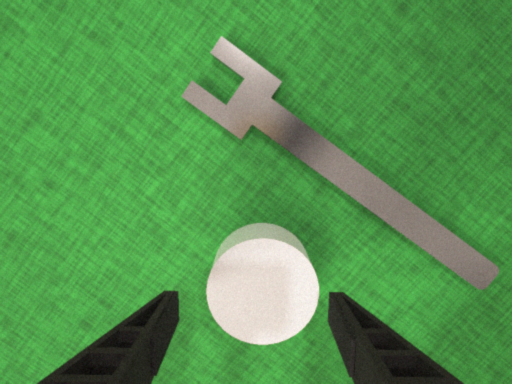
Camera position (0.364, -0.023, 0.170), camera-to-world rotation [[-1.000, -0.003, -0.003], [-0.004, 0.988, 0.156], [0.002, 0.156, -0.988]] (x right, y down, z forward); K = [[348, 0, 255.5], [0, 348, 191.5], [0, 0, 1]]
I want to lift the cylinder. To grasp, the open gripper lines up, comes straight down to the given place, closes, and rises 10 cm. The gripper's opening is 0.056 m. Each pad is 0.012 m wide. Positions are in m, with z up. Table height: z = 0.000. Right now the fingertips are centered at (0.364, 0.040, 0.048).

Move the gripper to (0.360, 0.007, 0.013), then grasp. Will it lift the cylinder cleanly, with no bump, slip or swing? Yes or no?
No

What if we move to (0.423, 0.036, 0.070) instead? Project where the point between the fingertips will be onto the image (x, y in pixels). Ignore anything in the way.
(62, 329)

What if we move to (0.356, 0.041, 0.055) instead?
(275, 318)
